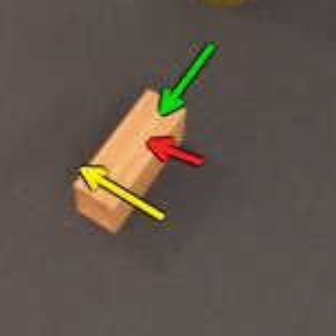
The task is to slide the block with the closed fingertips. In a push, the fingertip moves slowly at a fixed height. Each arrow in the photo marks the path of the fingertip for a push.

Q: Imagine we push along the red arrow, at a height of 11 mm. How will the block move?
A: It slides, and turns counterclockwise by about 25° (seen from above).

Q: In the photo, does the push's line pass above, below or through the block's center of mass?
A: Above it

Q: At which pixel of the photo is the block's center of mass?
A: [131, 160]

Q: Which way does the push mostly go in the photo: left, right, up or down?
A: left

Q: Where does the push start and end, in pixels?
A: From [199, 161] to [151, 143]
